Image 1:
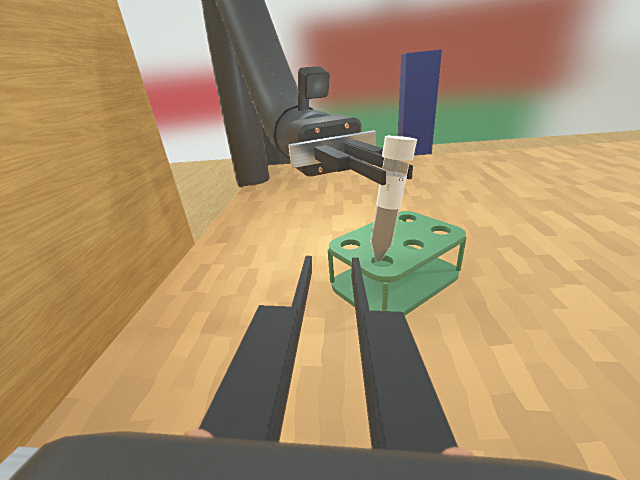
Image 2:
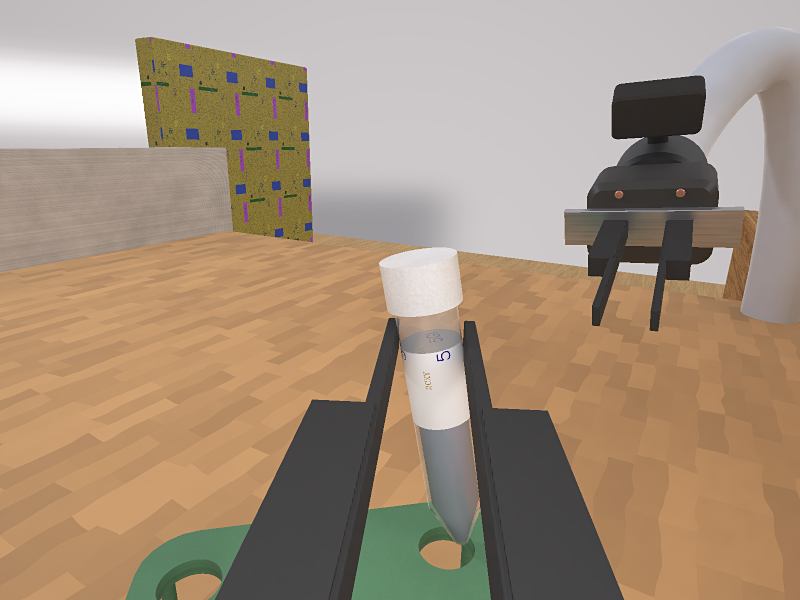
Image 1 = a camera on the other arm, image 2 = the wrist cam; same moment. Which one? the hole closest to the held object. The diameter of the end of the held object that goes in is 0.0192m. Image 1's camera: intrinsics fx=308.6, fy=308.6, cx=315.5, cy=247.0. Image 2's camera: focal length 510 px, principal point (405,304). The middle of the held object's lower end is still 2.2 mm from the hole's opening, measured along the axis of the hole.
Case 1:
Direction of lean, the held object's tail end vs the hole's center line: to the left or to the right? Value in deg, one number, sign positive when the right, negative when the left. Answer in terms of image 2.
-10

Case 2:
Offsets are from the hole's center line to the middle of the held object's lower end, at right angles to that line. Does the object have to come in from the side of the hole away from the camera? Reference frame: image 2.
Yes

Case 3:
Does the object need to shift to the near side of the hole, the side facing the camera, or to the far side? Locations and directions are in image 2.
near
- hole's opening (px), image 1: (382,260)
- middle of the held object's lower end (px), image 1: (377,261)
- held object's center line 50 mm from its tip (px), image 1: (388,206)
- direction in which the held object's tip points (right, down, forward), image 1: [-0.08, 0.90, 0.43]
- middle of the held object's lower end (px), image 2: (461,540)
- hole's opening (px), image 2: (446,546)
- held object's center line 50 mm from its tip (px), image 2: (442,416)
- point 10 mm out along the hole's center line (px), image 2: (447,523)
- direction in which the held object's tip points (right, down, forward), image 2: [0.16, 0.94, 0.30]
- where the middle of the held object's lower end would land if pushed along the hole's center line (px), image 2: (461,545)
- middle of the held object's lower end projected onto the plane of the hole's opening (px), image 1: (377,263)
